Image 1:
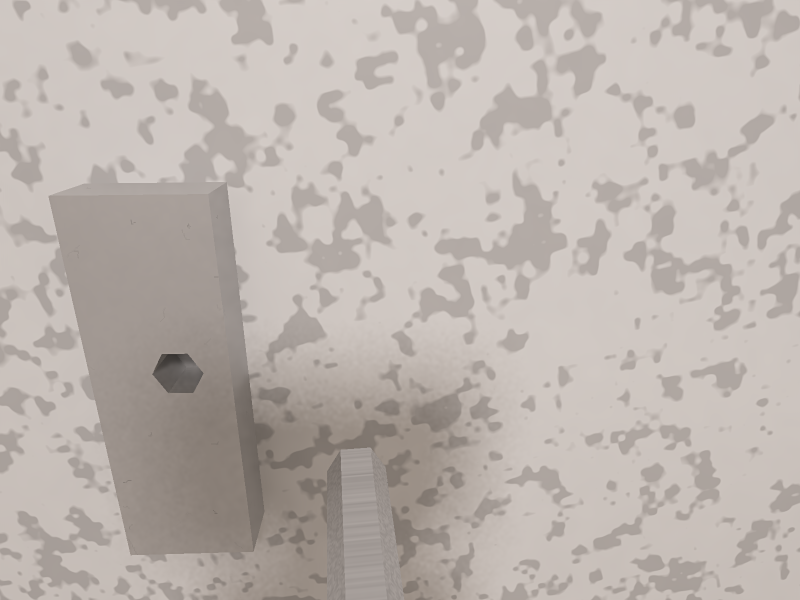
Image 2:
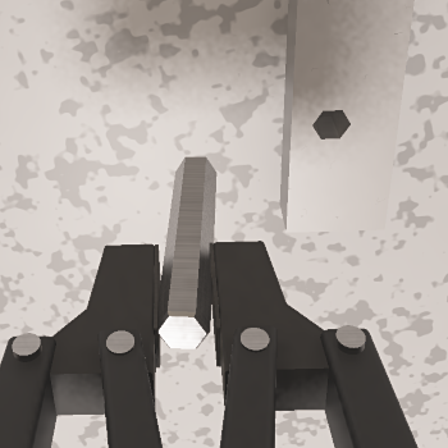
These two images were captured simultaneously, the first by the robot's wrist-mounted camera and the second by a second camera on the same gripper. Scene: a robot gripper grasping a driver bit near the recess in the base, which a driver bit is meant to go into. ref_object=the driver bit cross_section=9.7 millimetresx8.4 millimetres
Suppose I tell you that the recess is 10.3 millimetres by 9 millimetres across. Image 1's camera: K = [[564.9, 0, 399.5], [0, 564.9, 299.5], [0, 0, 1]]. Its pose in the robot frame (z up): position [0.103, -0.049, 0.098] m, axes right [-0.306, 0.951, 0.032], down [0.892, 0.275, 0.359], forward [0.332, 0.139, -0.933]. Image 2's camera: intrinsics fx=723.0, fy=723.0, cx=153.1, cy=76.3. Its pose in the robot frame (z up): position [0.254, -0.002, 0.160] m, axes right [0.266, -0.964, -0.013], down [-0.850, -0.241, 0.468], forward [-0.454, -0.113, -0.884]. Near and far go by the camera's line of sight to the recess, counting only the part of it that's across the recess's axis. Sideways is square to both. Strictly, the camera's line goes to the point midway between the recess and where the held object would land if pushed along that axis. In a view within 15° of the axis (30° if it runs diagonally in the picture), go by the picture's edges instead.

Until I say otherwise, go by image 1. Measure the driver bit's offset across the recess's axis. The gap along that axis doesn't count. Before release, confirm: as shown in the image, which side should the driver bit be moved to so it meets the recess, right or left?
Left

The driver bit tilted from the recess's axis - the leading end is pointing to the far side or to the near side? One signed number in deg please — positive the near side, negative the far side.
1

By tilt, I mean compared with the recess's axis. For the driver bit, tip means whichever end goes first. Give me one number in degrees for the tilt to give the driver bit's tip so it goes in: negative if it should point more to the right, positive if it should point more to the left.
-6°

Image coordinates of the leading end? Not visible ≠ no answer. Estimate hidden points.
(356, 466)

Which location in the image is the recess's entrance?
(177, 373)

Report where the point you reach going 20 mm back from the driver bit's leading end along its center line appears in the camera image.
(363, 566)

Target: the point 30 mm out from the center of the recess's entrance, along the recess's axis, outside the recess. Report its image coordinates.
(112, 467)

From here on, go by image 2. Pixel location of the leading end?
(196, 170)

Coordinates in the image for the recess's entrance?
(331, 124)

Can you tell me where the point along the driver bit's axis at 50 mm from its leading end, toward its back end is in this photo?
(182, 328)

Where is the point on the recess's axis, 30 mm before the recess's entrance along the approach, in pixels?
(358, 193)

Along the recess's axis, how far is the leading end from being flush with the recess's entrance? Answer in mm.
25 mm

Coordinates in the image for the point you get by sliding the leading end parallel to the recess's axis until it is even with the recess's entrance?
(192, 115)

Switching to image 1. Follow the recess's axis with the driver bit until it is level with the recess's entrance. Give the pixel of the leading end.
(361, 389)

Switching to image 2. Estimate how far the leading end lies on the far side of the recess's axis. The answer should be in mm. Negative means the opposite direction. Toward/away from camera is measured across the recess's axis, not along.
-12

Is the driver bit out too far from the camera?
No
